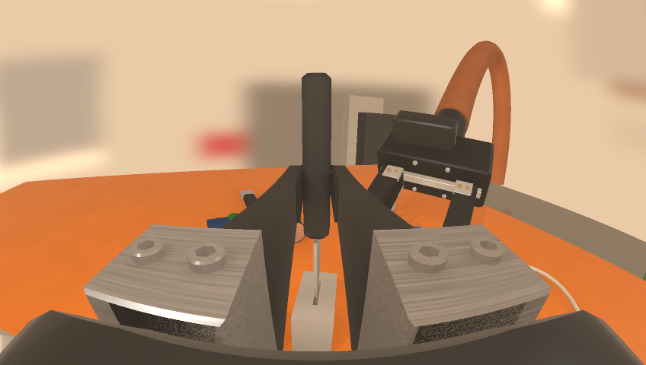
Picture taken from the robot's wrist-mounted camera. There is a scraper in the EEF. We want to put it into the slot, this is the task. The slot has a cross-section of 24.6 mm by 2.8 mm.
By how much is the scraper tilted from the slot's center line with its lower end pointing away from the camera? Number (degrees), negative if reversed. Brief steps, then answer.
If it were straight, the scraper would be seen about 52° from end-on
It's seen about 50° from end-on
Its top leans 52 - 50 = 2° toward the camera, so its lower end points away from the camera
So: 2

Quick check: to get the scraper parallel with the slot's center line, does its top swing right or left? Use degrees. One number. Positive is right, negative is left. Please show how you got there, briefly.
Lower end at x=317, y=289
50 mm back along its center line: x=317, y=215
If it were straight, that would be at x=320, y=213
The difference has a component of 3.0 px left
At about 1.94 px/mm, that's 3.0 / 1.94 = 1.5 mm
Its top leans asin(1.5 / 50) = 2° that way, so its lower end points right
So: 2

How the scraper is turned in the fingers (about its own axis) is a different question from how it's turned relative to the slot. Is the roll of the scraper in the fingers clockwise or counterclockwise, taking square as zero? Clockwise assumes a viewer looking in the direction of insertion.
Clockwise
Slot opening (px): x=317, y=292
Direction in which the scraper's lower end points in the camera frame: [0.00, 0.96, 0.29]
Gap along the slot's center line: 3.5 mm
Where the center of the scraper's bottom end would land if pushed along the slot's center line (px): x=317, y=294
